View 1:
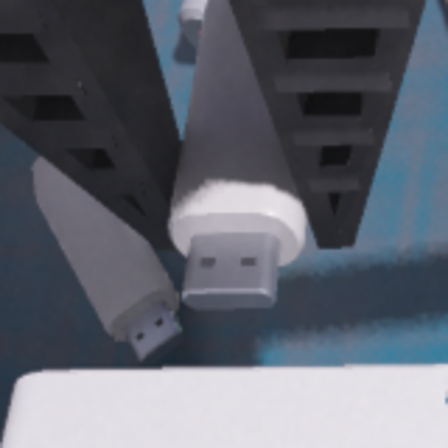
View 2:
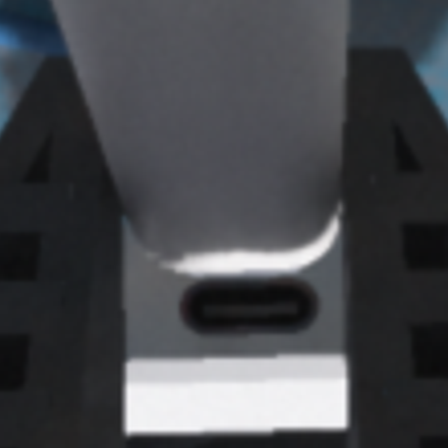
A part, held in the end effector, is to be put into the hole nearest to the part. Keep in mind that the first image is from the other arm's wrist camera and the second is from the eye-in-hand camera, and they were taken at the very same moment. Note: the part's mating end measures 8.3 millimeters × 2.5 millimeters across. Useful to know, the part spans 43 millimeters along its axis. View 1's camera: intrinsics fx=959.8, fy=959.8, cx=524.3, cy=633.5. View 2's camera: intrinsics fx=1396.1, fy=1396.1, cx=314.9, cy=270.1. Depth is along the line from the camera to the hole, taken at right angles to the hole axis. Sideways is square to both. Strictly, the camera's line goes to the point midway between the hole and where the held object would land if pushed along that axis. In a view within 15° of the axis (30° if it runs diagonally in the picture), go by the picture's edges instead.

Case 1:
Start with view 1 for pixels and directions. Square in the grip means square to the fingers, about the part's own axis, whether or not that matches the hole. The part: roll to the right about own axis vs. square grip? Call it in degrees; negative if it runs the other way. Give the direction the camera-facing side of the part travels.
0
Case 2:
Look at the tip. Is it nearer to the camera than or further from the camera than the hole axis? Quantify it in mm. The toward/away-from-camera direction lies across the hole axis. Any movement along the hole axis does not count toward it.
0 mm
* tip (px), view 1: [228, 300]
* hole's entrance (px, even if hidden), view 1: [217, 396]
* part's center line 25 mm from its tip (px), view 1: [254, 103]
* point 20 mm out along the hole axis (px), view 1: [240, 219]
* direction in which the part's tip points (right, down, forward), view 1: [0.02, 0.92, -0.39]
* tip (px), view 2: [241, 257]
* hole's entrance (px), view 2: [249, 306]
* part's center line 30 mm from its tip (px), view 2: [207, 21]
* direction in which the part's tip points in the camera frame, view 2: [0.00, 0.33, 0.94]
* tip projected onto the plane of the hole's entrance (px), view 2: [248, 307]
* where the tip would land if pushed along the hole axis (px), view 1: [216, 396]
